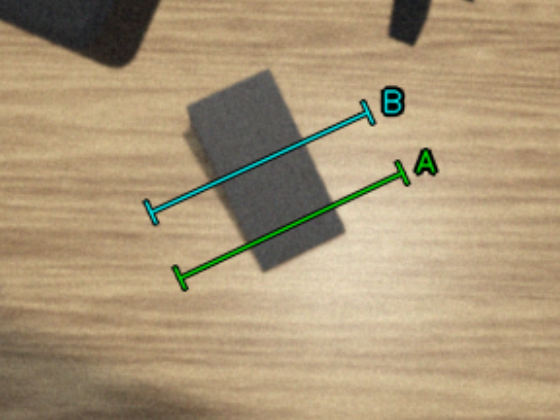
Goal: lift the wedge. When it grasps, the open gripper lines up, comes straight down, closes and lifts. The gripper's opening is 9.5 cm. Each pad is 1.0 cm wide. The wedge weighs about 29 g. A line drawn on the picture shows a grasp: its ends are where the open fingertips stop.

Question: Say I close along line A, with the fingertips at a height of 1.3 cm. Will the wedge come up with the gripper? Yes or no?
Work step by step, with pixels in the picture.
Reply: Open fingertips: (180, 278) and (402, 173)
Way in: clear.
Between the pads: nothing. They close 0.6 cm short of it.
Answer: No
